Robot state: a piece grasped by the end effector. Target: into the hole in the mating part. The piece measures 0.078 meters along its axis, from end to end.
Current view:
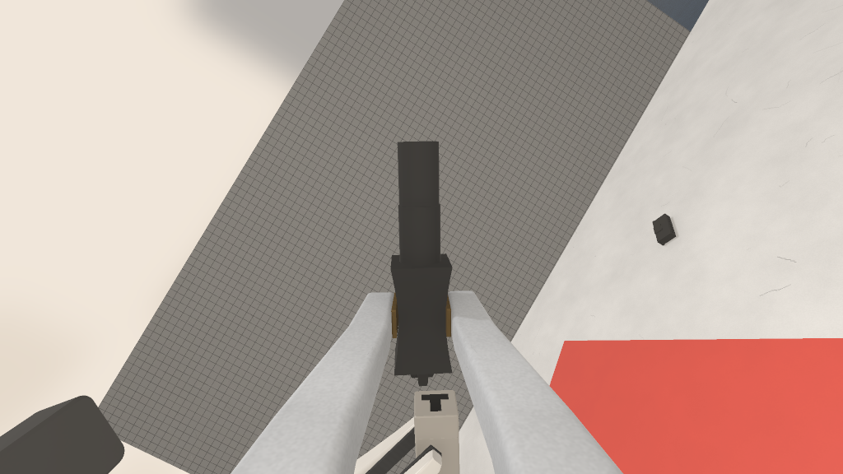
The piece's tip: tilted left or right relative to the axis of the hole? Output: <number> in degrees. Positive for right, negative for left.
-1.1

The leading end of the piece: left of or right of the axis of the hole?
Left

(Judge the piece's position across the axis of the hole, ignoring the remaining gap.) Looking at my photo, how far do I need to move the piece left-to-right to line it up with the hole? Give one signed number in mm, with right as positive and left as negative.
+4.1 mm

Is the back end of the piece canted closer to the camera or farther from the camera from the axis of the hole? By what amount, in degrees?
Closer, 1.4°

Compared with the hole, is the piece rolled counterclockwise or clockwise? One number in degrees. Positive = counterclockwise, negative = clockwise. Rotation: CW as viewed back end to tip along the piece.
2.6

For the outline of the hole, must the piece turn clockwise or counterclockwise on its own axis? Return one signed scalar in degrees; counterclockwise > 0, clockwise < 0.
-2.6
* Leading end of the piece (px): [422, 379]
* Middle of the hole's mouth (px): [435, 402]
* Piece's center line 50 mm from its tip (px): [419, 234]
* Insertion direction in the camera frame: [0.04, 0.98, 0.19]
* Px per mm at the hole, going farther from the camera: 1.8
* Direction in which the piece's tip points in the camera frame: [0.02, 0.98, 0.21]
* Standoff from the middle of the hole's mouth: 8.3 mm
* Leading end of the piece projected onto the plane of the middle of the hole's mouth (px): [423, 402]
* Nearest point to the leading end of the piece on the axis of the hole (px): [434, 380]
